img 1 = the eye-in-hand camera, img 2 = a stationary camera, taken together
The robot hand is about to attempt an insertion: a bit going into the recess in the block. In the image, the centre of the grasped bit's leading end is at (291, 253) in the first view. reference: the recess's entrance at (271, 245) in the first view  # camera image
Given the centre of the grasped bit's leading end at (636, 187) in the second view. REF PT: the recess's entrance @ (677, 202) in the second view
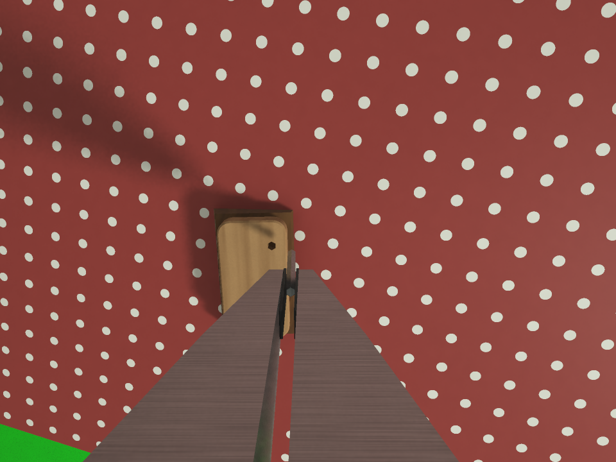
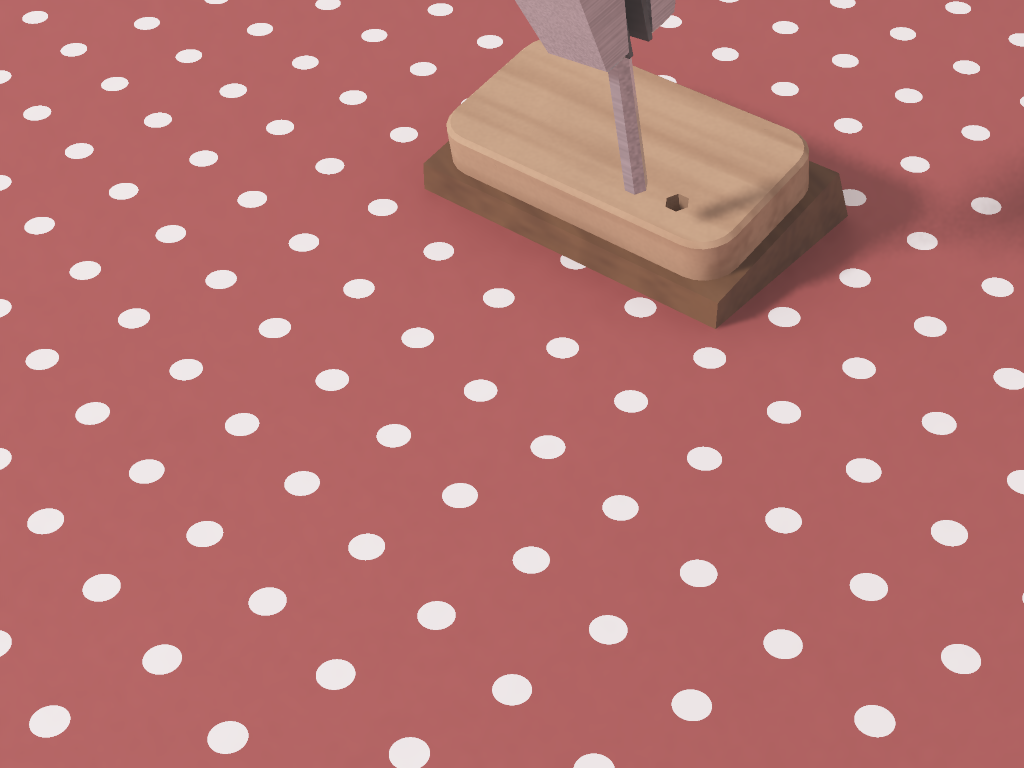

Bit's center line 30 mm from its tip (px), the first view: (291, 281)
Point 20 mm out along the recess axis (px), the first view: (267, 260)
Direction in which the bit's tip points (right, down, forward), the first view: [-0.03, -0.28, 0.96]
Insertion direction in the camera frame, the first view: [-0.01, -0.26, 0.97]
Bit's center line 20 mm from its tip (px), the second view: (622, 85)
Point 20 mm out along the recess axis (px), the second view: (670, 105)
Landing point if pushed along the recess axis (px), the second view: (641, 237)
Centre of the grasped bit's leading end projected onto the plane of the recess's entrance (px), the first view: (292, 246)
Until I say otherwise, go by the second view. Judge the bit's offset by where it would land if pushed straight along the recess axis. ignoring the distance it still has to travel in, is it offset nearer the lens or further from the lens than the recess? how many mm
nearer the lens, 7.0 mm
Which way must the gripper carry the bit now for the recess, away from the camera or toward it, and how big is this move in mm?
Away from the camera, 7.0 mm.
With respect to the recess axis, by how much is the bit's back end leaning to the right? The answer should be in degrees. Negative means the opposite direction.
-2
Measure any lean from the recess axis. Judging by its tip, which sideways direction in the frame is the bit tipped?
Right
